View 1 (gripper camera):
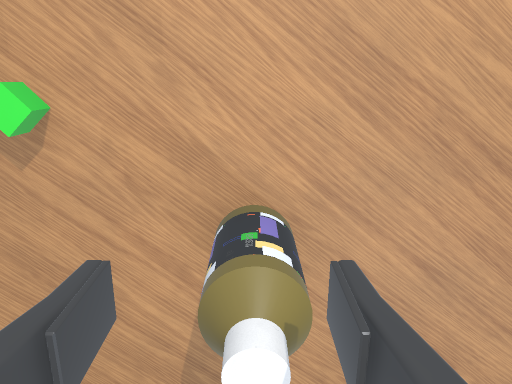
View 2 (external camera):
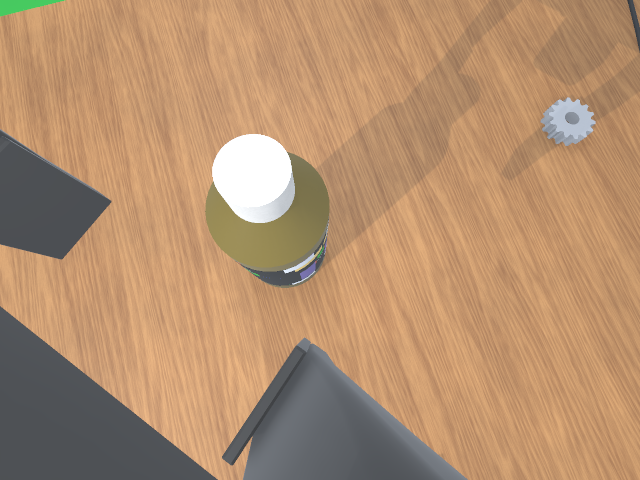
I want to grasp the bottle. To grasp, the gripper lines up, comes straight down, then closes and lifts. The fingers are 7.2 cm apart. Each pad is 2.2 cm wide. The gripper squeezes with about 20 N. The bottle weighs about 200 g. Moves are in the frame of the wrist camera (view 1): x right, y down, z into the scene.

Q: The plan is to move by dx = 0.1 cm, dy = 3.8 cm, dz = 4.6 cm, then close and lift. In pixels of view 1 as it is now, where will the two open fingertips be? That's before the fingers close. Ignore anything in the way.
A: (152, 347) and (310, 347)

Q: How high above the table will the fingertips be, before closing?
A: 11.2 cm

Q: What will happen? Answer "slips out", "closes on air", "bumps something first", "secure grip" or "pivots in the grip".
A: secure grip

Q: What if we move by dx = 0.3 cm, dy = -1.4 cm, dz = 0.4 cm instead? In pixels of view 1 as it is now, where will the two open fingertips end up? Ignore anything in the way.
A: (127, 247) and (336, 247)

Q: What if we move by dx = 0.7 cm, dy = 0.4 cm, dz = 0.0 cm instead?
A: (134, 300) and (348, 300)
